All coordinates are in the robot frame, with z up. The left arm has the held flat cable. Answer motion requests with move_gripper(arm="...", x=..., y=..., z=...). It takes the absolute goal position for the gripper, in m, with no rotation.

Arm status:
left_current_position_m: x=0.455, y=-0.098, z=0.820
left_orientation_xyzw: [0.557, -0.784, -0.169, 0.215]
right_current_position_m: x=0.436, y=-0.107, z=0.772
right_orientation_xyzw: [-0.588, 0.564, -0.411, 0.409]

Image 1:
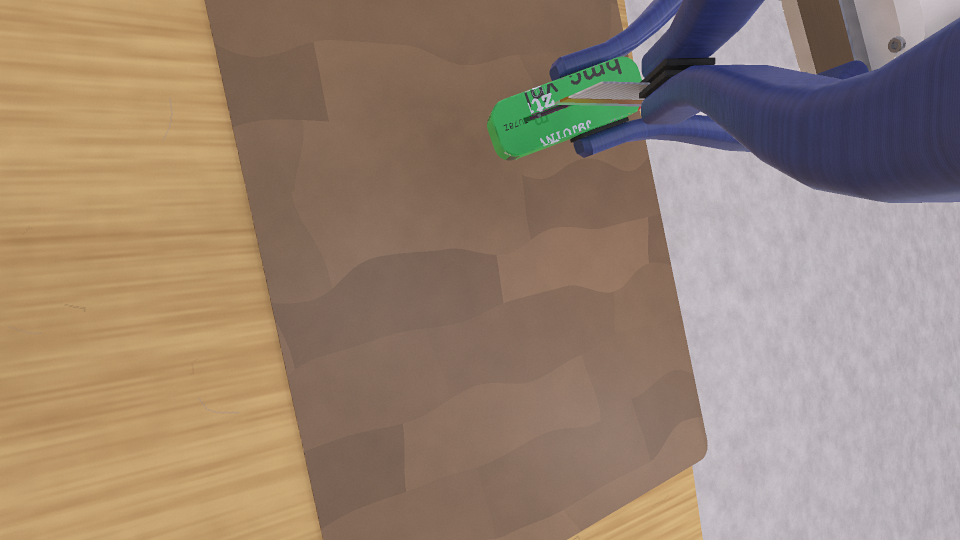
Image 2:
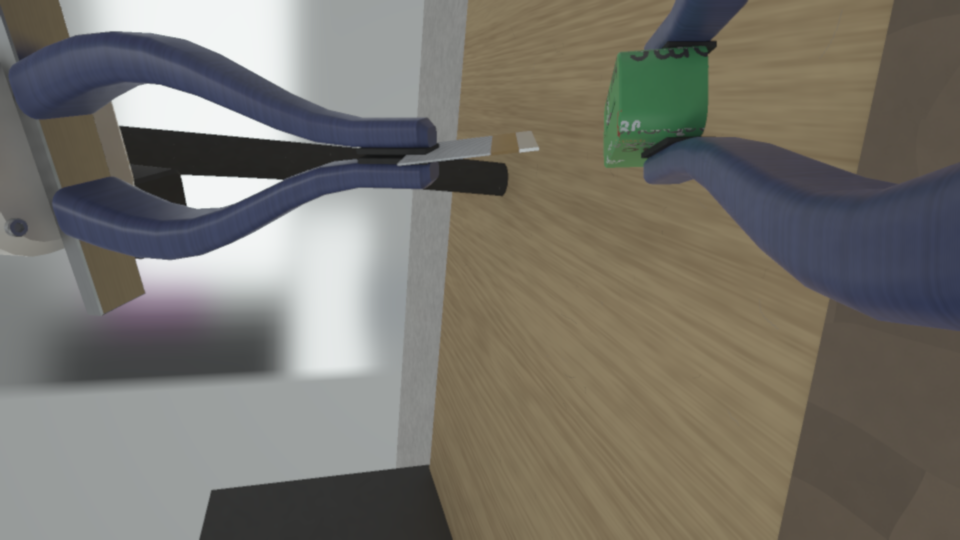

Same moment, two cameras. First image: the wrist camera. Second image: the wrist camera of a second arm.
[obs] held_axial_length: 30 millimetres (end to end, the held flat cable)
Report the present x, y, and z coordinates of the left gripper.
x=0.455, y=-0.098, z=0.820
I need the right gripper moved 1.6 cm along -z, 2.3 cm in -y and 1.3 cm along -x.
move_gripper(arm="right", x=0.423, y=-0.130, z=0.756)
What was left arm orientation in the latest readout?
[0.557, -0.784, -0.169, 0.215]
